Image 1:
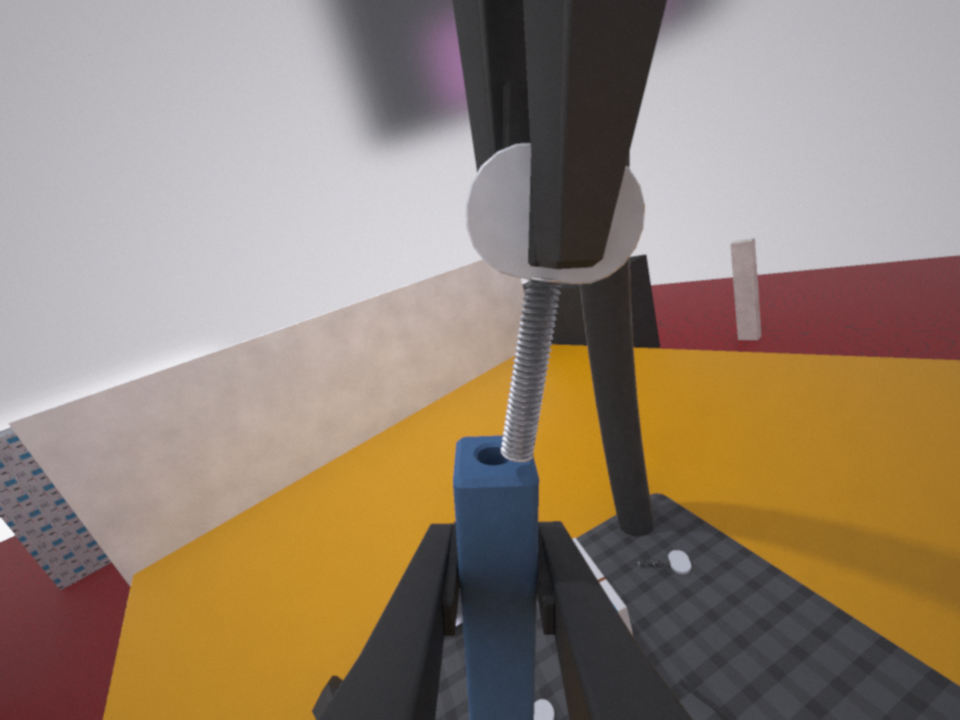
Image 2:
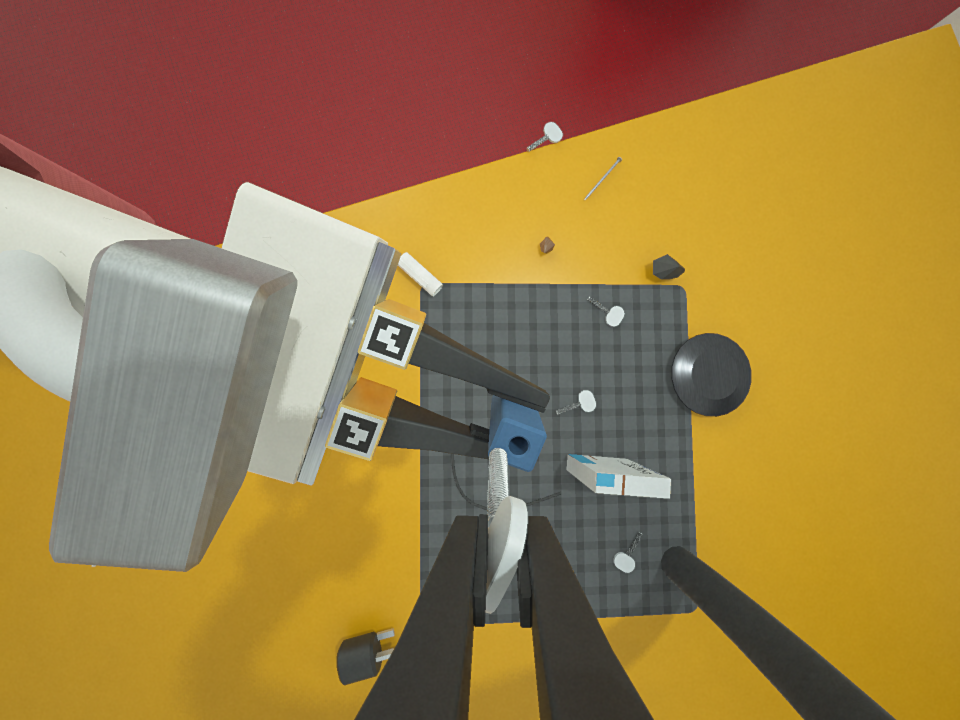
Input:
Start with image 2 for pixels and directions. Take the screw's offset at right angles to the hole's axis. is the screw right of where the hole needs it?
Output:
no
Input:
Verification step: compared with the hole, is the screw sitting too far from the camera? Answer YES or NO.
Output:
YES
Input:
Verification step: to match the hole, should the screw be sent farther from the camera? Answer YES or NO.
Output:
NO
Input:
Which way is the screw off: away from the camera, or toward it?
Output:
away
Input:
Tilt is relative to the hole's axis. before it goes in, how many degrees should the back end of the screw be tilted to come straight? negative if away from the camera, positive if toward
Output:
+9°
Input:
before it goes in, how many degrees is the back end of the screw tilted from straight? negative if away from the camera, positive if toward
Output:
-9°
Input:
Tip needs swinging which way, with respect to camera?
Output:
Away from the camera.
